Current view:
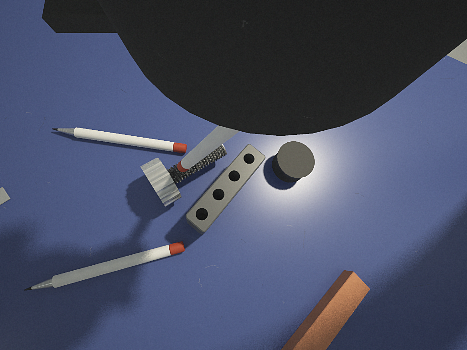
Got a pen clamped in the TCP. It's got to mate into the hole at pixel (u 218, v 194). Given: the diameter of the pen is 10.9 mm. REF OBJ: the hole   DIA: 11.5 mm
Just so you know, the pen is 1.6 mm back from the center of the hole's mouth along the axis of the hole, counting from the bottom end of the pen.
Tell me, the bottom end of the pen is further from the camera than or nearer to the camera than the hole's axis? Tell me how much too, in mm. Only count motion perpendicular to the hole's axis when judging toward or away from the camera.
23.8 mm further

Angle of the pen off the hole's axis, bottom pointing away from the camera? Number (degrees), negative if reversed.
2.6

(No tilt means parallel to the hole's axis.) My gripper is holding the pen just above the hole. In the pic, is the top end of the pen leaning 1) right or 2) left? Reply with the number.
1

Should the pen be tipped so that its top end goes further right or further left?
left

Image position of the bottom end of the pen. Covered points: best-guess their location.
(182, 166)

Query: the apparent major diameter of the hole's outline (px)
12

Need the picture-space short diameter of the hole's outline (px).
12

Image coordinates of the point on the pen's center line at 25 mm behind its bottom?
(190, 160)

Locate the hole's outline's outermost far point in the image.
(218, 188)

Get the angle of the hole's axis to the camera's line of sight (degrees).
13.3

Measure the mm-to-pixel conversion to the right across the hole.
1.0

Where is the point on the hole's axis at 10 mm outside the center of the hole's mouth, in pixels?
(219, 192)

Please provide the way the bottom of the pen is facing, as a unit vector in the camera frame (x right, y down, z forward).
[-0.45, 0.20, 0.87]

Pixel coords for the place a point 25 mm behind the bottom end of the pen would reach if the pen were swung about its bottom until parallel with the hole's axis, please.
(181, 157)

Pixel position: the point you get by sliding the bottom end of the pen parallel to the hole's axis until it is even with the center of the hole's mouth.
(182, 167)
